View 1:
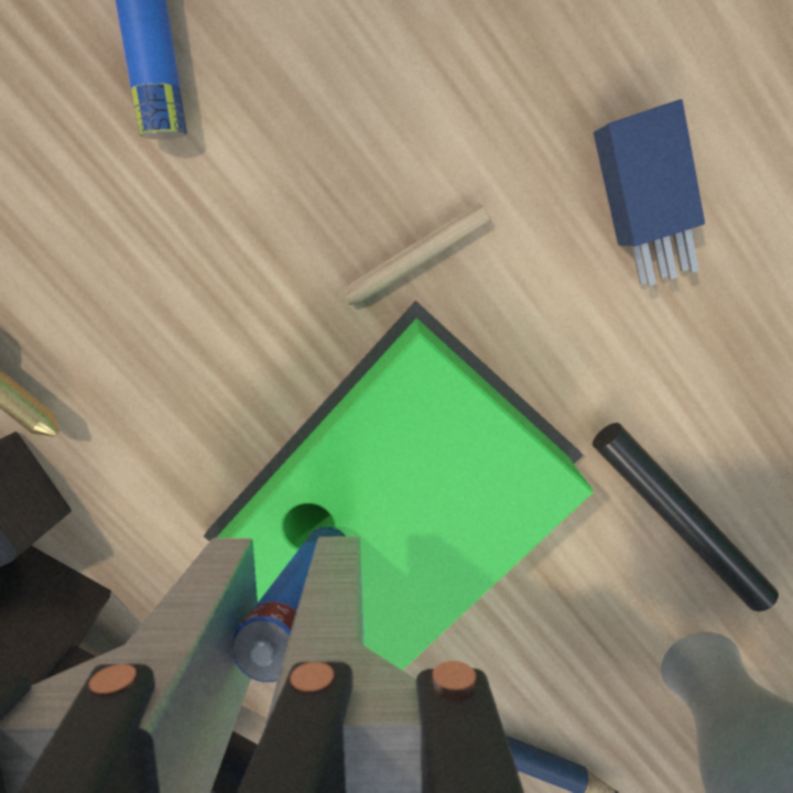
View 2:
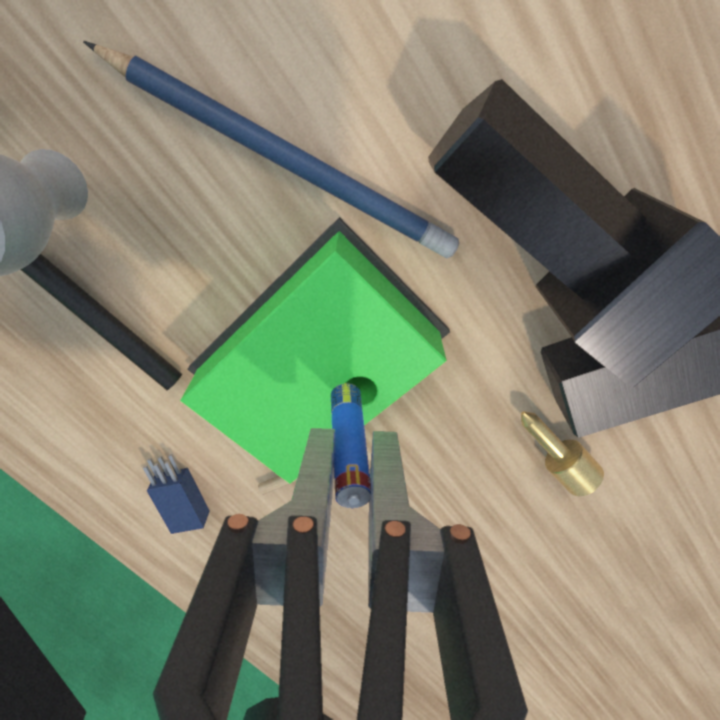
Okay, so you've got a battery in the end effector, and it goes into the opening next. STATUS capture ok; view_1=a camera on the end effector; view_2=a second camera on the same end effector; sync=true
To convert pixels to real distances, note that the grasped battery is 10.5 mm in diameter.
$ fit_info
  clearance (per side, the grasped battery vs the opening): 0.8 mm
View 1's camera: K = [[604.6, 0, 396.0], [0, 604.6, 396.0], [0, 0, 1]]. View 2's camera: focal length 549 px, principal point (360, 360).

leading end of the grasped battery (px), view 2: (345, 394)
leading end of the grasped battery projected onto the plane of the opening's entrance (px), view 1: (331, 536)
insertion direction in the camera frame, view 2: [0.02, -0.48, 0.88]
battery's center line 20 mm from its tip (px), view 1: (305, 585)
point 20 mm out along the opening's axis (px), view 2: (359, 424)
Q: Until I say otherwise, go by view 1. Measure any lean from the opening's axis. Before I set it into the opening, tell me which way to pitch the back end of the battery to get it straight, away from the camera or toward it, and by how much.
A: Away from the camera by 7°
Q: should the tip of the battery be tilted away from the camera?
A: no
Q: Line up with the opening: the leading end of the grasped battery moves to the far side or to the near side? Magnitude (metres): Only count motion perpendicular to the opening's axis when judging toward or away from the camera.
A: near side, 0.0006 m
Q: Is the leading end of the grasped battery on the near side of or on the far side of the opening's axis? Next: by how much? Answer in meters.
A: far side, 0.0006 m
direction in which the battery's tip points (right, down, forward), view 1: [0.11, -0.10, 0.99]
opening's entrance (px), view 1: (308, 528)
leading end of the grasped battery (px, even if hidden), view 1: (328, 548)
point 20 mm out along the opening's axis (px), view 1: (293, 575)
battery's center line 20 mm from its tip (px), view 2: (348, 436)
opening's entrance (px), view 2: (360, 391)
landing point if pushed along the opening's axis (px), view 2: (346, 385)
